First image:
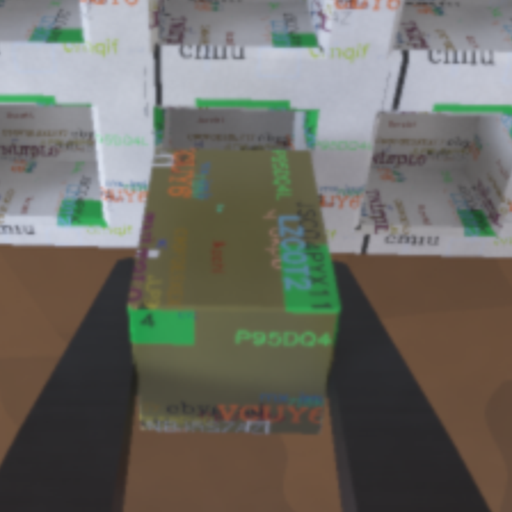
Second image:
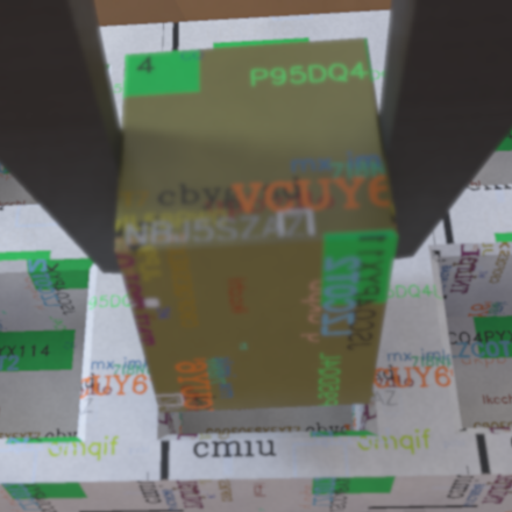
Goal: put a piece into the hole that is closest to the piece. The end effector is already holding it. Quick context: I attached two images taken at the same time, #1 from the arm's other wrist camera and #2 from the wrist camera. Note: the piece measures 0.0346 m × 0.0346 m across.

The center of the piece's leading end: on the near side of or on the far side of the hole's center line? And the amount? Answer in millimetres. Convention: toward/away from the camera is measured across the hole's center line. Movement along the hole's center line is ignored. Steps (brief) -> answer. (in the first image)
The first image: leading end at [230, 208], hole at [232, 173]
The second image: leading end at [259, 319], hole at [263, 339]
Let g be the gap along the axis, d the offset away from the first image's camera, and s the offset to the right in the first image
s ≈ -0.6 mm
In the first image it looks 8.5 mm out along the axis: 0.61 g + 0.79 d = 8.5
In the second image it looks 3.5 mm out along the axis: 0.45 g - 0.89 d + 0.03 s = 3.5
Solving: g = 11.5 mm, d = 1.9 mm
So: 1.9 mm to the far side

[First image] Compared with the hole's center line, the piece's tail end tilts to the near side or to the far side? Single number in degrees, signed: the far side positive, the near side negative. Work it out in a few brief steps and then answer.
If it were straight, the piece would be seen about 41° from end-on
It's seen about 38° from end-on
Its tail end leans 41 - 38 = 3° to the near side, so its leading end points to the far side
So: -3

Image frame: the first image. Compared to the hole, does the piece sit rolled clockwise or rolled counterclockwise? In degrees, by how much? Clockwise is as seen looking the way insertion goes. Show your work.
Across its leading end, its midline runs from [160, 208] to [301, 209]
Matched to the hole, that would run from [160, 207] to [300, 210]
So it's rolled about 1° counterclockwise
So: 1° counterclockwise

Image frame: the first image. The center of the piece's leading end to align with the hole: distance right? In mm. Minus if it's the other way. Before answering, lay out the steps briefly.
Leading end at [230, 208], hole at [232, 173]
Gap along the axis ≈ 11.5 mm
Pushed straight in, it lands at [230, 179]
Its miss has a component of 2.5 px left
Scale that way ≈ 3.97 px/mm
Offset = 2.5 / 3.97 = 0.6 mm
So: +0.6
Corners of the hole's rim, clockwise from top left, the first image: [160, 111], [311, 115], [297, 227], [164, 223]
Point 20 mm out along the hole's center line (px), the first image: [233, 226]
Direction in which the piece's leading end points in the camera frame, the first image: [0.03, -0.56, 0.83]
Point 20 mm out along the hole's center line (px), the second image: [261, 285]
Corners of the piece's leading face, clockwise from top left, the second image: [165, 246], [346, 236], [365, 402], [163, 410]
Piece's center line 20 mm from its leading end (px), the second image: [255, 254]
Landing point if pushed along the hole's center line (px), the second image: [260, 348]

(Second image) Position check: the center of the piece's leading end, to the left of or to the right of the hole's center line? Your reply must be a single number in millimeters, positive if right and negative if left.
-0.6
